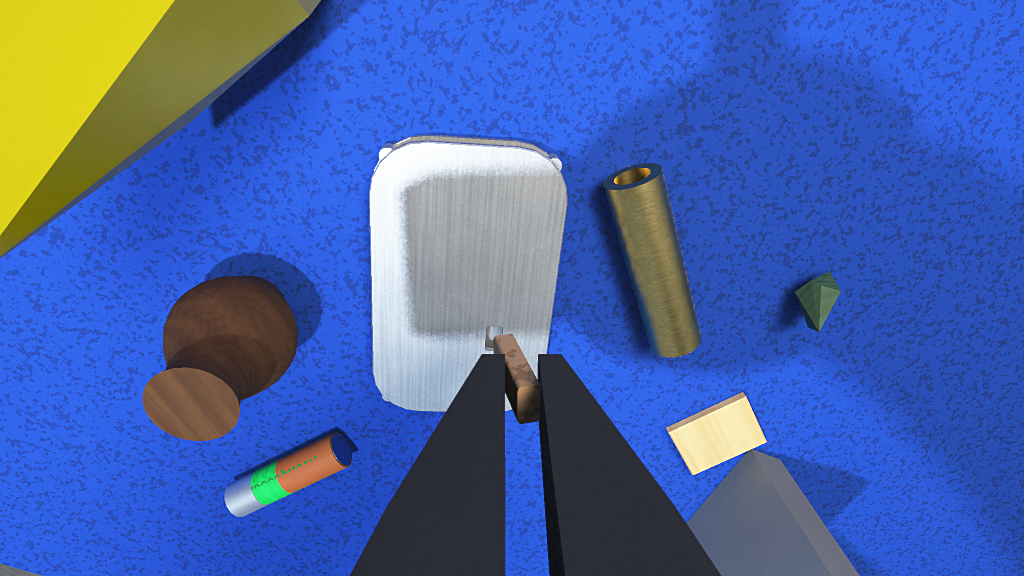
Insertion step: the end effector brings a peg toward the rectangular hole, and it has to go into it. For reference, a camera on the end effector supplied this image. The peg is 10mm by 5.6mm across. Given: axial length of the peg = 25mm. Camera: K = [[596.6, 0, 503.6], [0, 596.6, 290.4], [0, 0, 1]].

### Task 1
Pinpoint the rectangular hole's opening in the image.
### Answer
(493, 338)
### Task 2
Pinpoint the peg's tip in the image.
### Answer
(503, 351)
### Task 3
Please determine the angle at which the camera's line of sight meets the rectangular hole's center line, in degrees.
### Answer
32
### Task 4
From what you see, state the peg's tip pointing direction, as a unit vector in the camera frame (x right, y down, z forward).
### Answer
[-0.23, -0.38, 0.89]
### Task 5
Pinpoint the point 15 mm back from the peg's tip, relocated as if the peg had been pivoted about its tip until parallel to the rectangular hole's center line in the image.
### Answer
(508, 385)
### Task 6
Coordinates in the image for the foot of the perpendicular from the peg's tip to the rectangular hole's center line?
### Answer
(504, 425)
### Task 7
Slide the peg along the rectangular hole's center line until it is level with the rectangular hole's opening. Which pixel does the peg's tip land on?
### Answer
(492, 275)
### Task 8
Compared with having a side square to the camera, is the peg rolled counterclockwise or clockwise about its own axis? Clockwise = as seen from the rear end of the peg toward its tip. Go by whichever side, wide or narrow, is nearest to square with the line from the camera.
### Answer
clockwise
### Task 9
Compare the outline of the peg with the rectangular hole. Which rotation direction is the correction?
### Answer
Clockwise
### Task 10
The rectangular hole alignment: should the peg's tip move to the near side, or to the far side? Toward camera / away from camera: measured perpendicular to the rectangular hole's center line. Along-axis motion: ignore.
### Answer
far side
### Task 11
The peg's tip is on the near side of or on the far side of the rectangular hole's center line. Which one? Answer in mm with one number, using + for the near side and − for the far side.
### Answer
24.8
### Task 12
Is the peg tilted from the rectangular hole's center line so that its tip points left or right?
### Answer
left
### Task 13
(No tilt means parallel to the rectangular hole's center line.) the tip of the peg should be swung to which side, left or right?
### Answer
right
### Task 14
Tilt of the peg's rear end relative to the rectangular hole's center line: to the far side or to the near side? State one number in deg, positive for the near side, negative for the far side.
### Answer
3
